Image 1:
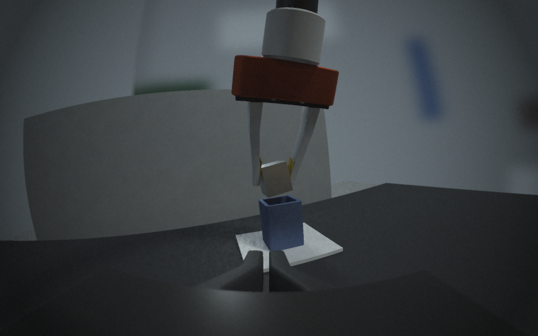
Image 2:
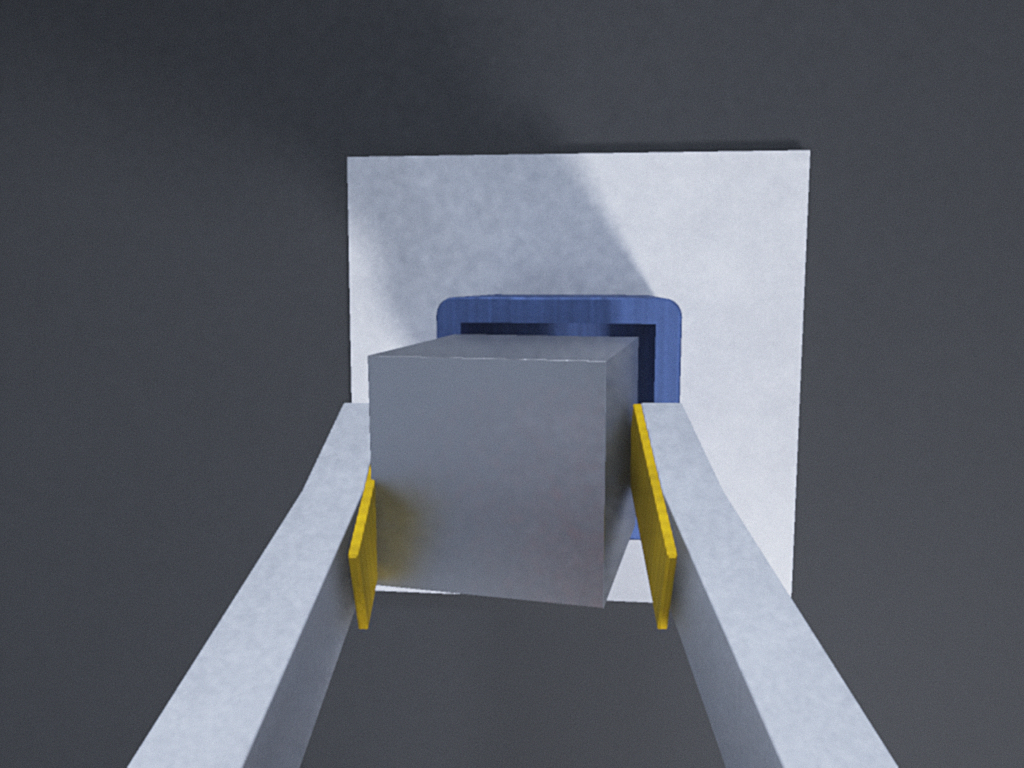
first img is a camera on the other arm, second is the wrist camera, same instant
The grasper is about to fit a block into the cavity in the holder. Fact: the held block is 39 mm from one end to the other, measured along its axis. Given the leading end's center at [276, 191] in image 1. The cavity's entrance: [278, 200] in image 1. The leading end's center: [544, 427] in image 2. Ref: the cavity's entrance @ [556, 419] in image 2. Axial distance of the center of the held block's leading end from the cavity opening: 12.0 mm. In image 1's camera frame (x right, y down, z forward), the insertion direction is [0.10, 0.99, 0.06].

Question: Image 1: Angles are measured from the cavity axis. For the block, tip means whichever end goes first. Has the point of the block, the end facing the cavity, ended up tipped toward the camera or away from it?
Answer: Away from it
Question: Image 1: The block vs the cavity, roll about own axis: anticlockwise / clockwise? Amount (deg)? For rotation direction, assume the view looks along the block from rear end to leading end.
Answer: 0°
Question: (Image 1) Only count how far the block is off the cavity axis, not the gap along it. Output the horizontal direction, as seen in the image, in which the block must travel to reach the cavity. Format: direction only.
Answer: right
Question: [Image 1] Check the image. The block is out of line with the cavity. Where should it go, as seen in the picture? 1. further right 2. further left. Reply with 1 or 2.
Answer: 1
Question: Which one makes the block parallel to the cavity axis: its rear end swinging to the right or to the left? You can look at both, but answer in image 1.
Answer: Right
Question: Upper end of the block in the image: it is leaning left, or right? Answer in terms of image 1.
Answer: left
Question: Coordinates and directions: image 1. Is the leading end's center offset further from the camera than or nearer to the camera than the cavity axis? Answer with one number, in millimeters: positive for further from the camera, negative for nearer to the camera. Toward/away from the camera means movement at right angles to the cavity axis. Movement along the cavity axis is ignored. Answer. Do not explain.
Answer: -0.1
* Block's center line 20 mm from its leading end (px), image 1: [273, 177]
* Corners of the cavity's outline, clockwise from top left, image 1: [262, 199], [287, 195], [297, 200], [268, 205]
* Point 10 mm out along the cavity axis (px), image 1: [278, 193]
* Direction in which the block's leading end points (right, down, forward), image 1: [0.23, 0.97, 0.12]
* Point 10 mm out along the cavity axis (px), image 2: [553, 428]
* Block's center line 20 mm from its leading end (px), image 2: [517, 450]
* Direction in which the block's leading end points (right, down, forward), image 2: [0.26, -0.13, 0.96]
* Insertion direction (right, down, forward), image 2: [0.11, -0.11, 0.99]
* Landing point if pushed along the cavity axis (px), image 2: [548, 417]
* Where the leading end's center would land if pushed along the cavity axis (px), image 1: [277, 200]
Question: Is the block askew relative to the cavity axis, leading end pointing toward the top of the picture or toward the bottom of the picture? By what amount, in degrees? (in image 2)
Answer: Up, 1°
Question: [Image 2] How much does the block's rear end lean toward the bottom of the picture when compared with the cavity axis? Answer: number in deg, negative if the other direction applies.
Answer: 1
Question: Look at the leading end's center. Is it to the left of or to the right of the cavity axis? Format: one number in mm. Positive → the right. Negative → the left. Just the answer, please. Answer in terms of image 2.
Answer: -1.6
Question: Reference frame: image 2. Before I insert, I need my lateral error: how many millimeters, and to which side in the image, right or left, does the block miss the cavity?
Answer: 1.6 mm, left
